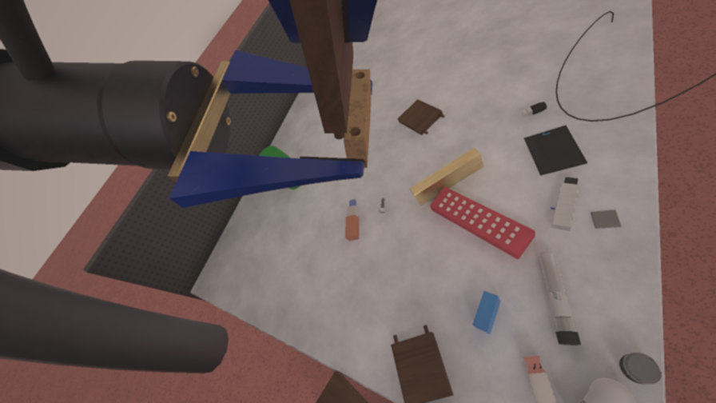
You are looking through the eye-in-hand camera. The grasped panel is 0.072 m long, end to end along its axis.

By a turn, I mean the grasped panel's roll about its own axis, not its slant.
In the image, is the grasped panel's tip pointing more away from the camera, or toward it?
Away
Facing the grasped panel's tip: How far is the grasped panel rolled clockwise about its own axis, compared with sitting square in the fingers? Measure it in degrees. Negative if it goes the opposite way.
-4
